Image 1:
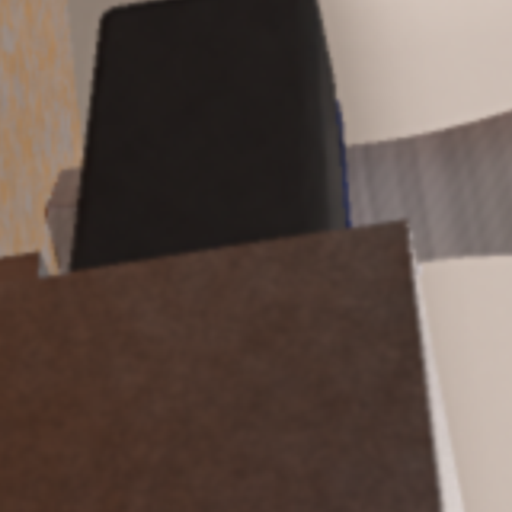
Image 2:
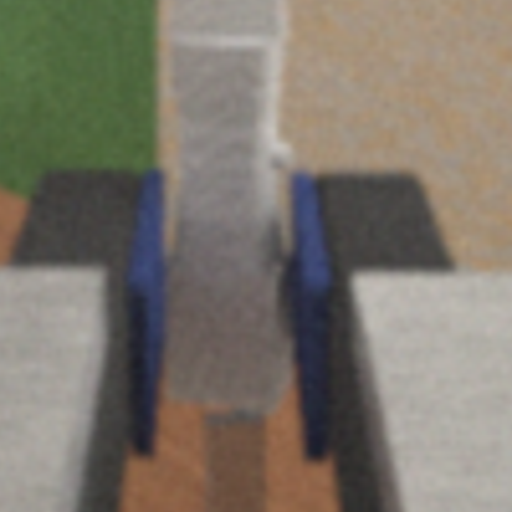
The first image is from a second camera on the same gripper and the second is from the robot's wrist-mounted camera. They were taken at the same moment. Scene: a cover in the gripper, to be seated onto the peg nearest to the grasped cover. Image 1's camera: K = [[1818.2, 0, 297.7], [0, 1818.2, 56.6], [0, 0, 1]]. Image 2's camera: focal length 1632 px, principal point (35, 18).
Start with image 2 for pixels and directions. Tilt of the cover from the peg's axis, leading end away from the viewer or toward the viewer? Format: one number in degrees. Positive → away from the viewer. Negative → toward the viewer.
0.0
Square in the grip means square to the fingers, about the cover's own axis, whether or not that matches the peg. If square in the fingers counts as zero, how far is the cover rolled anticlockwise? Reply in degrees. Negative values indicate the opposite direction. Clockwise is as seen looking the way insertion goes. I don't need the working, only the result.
-14.8
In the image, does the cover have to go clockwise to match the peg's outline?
No.
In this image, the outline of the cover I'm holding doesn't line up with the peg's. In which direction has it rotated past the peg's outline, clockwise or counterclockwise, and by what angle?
Clockwise, 23.5°.
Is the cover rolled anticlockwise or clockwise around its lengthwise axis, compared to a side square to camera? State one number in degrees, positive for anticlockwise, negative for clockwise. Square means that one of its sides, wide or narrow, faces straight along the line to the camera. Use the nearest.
-14.7
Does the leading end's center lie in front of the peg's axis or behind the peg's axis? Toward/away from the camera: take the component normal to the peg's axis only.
behind
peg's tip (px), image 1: (50, 290)
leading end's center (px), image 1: (67, 255)
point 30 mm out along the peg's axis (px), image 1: (423, 231)
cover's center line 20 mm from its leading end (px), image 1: (311, 216)
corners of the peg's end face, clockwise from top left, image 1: (40, 250), (61, 301), (59, 329), (38, 279)
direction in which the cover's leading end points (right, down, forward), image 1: [-0.98, 0.16, 0.08]
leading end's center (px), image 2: (228, 391)
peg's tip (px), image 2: (234, 416)
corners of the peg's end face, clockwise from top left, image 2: (203, 412), (261, 409), (266, 421), (207, 424)
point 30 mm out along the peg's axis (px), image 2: (233, 143)
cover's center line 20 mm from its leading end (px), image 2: (227, 214)
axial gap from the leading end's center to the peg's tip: 1.3 mm
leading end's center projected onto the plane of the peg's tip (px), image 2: (229, 403)
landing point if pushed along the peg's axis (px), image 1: (51, 258)
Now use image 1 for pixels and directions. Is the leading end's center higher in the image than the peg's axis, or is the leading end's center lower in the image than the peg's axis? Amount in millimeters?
higher, 2.5 mm
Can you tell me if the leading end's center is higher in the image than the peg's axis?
yes
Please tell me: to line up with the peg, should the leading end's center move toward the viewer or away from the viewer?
toward
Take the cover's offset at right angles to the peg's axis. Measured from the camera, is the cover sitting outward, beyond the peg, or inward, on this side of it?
Outward
